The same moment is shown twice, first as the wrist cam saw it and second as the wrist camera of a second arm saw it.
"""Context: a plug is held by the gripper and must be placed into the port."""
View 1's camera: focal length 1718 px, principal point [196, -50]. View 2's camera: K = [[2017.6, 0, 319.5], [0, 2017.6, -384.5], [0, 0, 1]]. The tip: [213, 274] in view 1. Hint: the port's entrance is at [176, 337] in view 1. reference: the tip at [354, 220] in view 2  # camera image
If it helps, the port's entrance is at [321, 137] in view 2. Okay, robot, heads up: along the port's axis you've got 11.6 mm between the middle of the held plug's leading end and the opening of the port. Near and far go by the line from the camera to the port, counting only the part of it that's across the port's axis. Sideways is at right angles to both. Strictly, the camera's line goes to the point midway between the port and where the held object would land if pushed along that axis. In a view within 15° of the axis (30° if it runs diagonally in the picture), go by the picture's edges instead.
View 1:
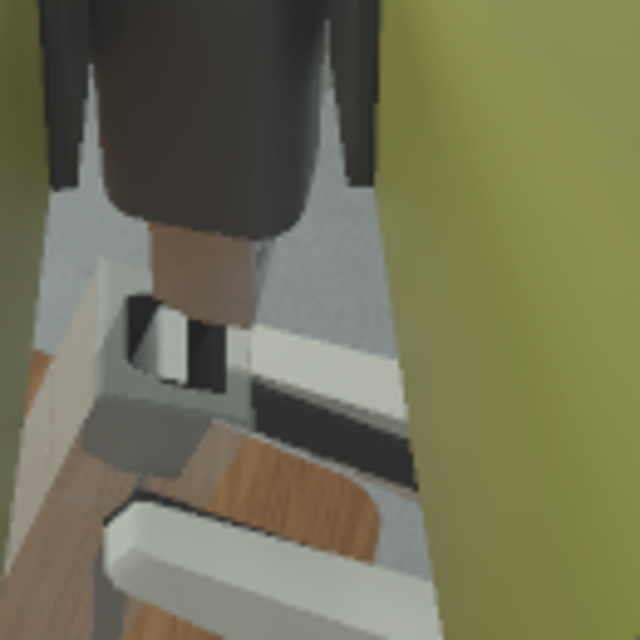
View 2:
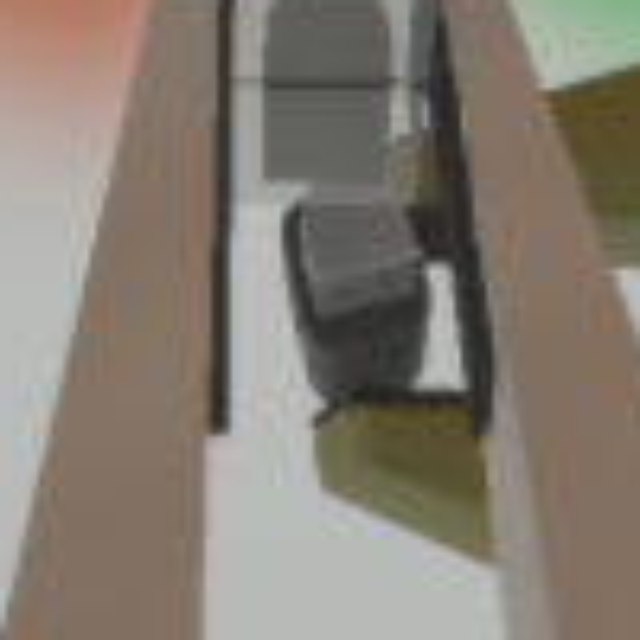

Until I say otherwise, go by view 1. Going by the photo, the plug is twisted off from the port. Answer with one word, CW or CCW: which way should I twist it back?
CCW
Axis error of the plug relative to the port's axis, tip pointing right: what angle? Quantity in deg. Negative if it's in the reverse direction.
16
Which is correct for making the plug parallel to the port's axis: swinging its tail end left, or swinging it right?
Right
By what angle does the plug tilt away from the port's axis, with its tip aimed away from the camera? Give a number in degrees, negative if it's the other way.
11
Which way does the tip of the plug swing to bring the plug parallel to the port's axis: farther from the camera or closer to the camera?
Closer
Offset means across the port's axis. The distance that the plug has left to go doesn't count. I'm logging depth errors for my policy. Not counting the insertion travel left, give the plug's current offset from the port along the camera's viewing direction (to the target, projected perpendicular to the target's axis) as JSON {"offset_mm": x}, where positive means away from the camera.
{"offset_mm": -3.2}
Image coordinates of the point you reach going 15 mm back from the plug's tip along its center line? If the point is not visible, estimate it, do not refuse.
[211, 139]
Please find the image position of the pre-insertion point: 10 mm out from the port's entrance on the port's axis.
[219, 257]
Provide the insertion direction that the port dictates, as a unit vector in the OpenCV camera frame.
[-0.32, 0.72, 0.62]
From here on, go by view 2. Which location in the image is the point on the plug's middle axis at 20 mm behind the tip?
[355, 286]
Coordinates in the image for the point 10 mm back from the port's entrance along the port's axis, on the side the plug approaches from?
[315, 220]
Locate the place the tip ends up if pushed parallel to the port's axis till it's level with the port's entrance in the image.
[362, 125]
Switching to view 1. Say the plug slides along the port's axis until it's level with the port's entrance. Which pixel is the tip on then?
[162, 368]
